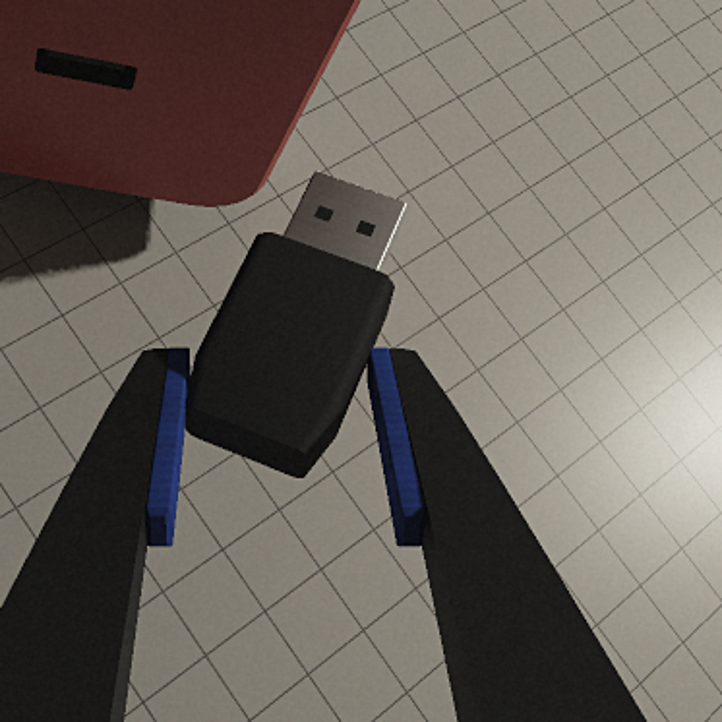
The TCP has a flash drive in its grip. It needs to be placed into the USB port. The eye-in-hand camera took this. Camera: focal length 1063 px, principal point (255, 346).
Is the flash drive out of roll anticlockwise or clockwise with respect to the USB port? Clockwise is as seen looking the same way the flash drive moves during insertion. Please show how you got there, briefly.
Across its tip, its midline runs from (313, 180) to (405, 212)
Matched to the USB port, that would run from (316, 173) to (402, 219)
So it's rolled about 14° anticlockwise
Answer: Anticlockwise
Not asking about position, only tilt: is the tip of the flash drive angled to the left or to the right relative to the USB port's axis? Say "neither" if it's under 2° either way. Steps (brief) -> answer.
Tip at (359, 196)
30 mm back along its center line: (265, 399)
If it were straight, that would be at (353, 430)
The difference has a component of 92.2 px to the left
At about 8.98 px/mm, that's 92.2 / 8.98 = 10.3 mm
Its tail end leans asin(10.3 / 30) = 20° that way, so its tip points to the right
Answer: Right
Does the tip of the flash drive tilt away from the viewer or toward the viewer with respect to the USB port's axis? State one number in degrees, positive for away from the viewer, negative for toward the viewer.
5
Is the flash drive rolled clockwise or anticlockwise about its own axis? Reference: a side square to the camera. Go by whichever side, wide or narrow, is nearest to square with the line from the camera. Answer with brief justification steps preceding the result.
Across its tip, its midline runs from (313, 180) to (405, 212)
Square to the camera, that would run from (314, 176) to (403, 216)
So it's rolled about 9° anticlockwise
Answer: Anticlockwise
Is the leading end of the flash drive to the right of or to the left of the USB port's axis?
Right
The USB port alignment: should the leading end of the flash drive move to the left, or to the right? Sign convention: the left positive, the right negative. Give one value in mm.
35.3
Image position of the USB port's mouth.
(85, 69)
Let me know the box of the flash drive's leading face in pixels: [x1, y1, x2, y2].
[312, 169, 408, 223]
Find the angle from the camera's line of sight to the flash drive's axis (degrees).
54°
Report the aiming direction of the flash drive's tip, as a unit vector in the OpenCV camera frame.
[0.39, -0.81, 0.44]
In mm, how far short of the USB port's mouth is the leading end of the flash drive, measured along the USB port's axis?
15.6 mm
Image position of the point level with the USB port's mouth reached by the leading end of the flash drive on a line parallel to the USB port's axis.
(361, 90)
